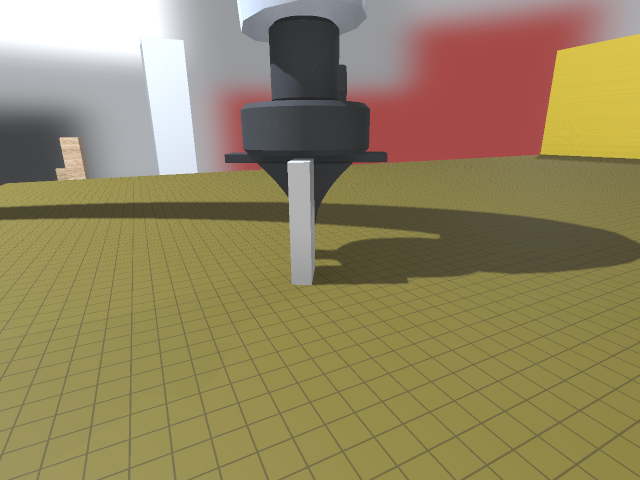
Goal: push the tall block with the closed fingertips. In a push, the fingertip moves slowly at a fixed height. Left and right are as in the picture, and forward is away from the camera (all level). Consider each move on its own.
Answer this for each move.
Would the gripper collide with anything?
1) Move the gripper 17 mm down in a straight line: Yes.
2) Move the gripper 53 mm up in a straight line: No.
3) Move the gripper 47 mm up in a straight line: No.
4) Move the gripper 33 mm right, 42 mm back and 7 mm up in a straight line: Yes.
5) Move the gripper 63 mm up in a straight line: No.
